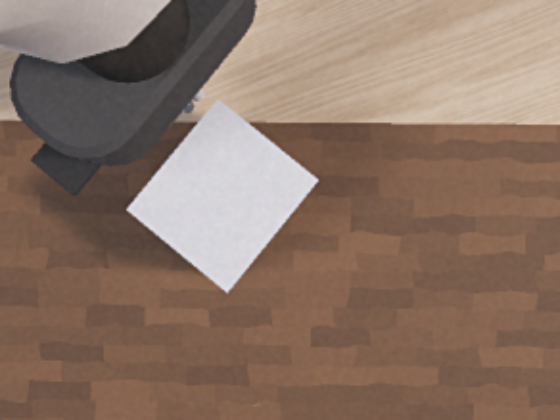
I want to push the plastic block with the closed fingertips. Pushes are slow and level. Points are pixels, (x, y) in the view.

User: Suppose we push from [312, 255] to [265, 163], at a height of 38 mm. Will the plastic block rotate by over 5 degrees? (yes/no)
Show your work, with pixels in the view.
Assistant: In the view, it goes mostly up.
The center of mass is at [227, 196].
The push's line passes right of the center of mass.
Pushing up, right of the center of mass, turns it counterclockwise.
Answer: yes
